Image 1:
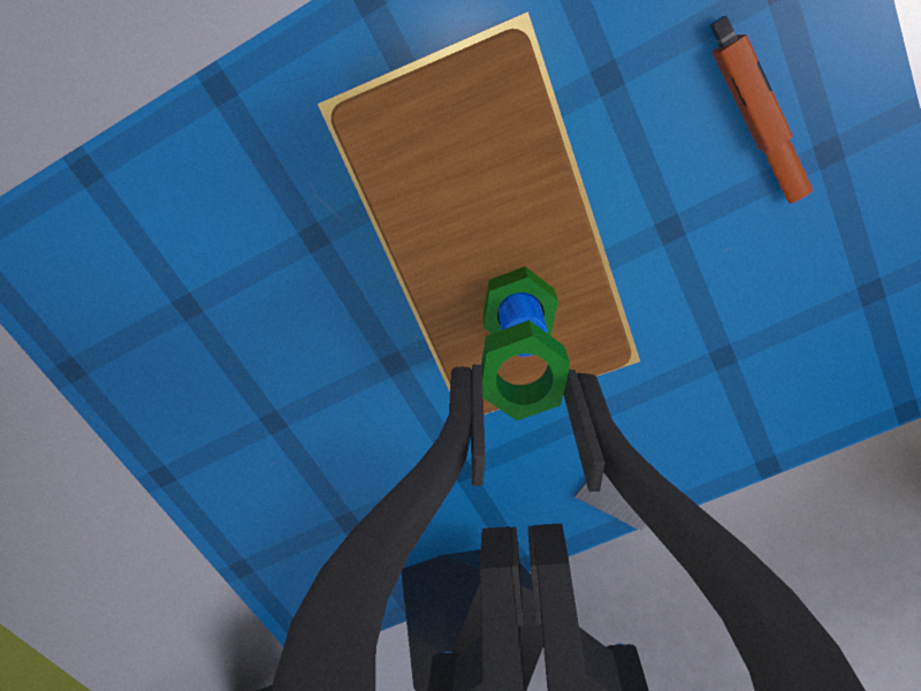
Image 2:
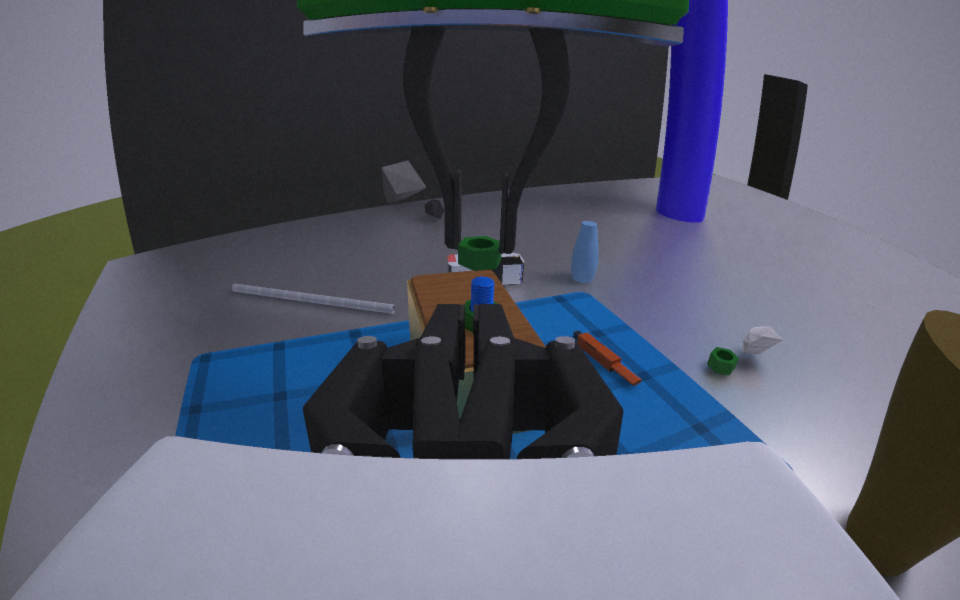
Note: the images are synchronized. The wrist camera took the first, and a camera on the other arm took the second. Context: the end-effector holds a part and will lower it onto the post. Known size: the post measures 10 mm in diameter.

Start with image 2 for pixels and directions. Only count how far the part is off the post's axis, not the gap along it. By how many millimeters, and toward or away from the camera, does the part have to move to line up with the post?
1.2 mm away from the camera.
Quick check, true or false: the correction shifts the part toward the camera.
False
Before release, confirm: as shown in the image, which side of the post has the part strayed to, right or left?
Left
